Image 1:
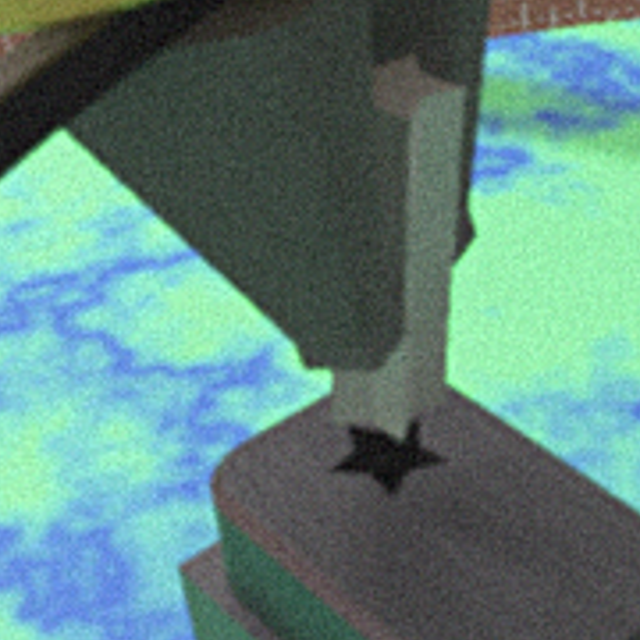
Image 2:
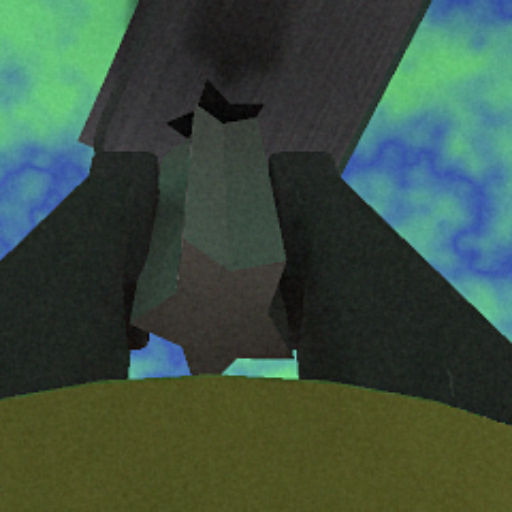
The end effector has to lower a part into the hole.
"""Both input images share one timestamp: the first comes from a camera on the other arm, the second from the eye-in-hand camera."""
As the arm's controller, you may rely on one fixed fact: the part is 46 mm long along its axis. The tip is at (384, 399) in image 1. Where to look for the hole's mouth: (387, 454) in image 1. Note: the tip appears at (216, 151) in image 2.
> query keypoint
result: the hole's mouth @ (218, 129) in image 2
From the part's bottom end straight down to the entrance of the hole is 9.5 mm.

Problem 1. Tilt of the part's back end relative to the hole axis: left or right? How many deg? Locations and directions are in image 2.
1.4° right
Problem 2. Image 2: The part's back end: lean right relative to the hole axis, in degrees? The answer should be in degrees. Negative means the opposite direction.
1.4
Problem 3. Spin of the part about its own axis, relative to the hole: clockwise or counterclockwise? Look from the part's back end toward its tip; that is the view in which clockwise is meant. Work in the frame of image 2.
Counterclockwise
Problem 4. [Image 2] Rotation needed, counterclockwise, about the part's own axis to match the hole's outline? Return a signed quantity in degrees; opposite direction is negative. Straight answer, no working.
-11.3
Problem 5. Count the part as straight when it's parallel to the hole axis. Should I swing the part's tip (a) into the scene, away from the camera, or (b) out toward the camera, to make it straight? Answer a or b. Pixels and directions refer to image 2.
b
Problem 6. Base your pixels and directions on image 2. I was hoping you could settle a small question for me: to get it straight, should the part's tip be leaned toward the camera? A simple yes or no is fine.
Yes
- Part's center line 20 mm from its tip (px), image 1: (385, 277)
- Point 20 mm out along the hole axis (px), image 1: (380, 335)
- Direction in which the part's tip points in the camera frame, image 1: [-0.05, 0.62, 0.78]
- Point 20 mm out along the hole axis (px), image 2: (214, 181)
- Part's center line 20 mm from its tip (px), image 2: (217, 203)
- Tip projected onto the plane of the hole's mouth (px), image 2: (217, 128)
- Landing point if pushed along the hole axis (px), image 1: (387, 453)
